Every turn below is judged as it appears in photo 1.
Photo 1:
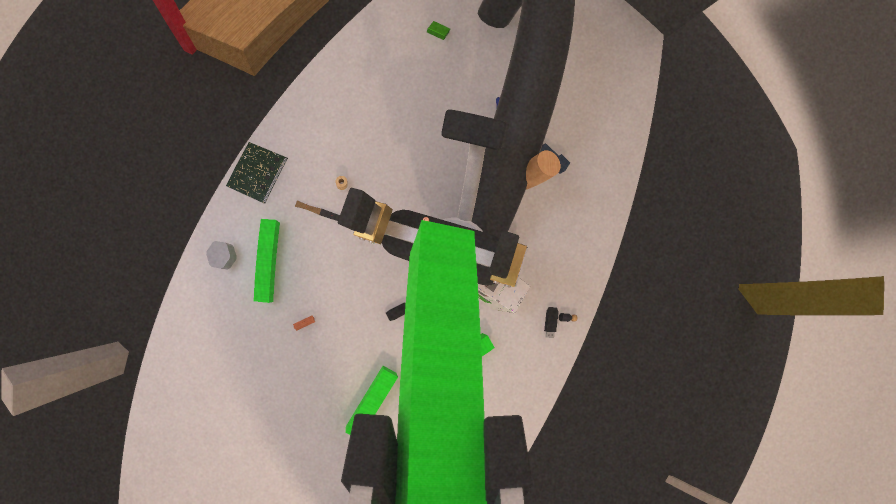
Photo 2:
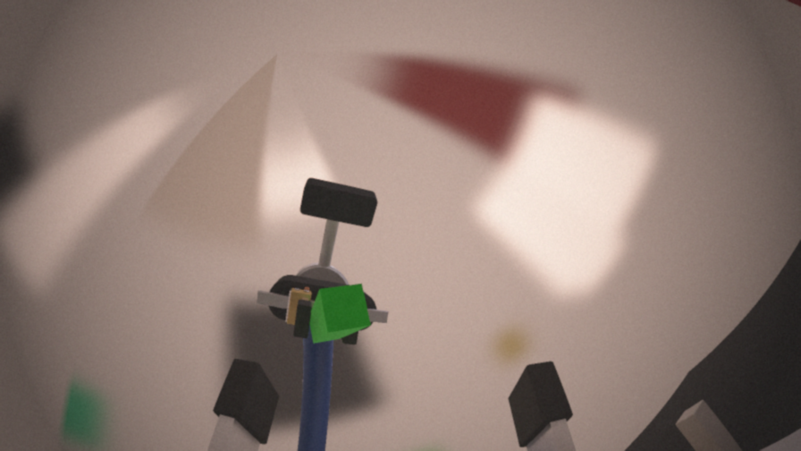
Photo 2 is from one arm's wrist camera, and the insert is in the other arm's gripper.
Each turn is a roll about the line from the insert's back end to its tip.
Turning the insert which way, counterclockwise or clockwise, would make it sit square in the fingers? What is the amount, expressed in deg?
Counterclockwise, 17°
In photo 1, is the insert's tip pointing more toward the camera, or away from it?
Away
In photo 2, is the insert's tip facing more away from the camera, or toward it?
Toward
